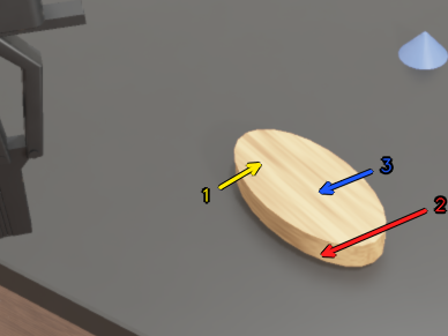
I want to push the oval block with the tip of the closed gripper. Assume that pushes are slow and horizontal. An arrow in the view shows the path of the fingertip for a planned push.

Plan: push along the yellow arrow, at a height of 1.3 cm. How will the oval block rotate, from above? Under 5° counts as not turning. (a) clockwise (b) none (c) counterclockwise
a
